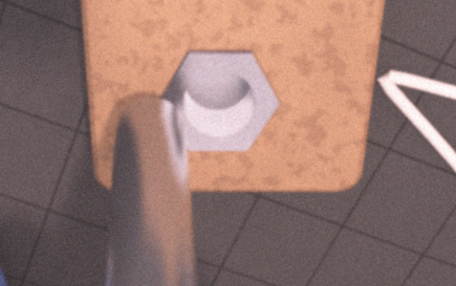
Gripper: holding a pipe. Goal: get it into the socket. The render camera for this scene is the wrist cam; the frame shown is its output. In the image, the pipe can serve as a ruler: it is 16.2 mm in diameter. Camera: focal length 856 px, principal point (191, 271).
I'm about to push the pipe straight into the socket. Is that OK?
Not yet. Swing the pipe's tail end 2.7° left, pivoting on its leading end. Move the pipe 16.2 mm right and 1.3 mm towards the camera. Then slide it straight in.
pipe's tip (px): (149, 129)
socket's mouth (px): (219, 103)
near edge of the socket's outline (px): (220, 69)
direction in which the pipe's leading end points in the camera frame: [-0.05, -0.58, 0.81]
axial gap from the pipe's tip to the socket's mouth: 11.5 mm
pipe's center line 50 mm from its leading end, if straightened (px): (139, 251)
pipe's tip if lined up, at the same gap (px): (220, 125)
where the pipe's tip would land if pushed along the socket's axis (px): (151, 108)
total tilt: 2.7°
